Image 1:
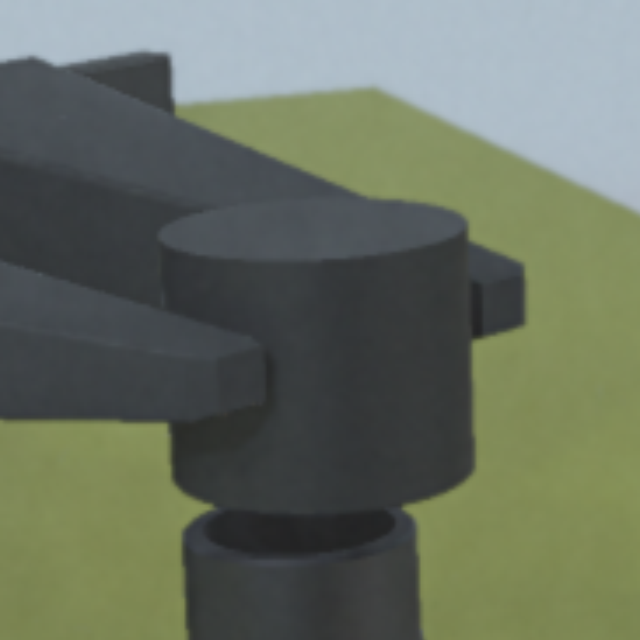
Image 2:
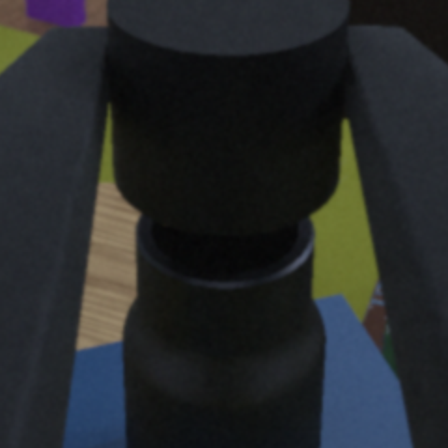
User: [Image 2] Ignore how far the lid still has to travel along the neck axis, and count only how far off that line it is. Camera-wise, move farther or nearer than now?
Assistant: Nearer
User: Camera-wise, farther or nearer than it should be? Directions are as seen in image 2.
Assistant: Farther
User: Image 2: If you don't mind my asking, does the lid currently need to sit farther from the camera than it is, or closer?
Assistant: closer
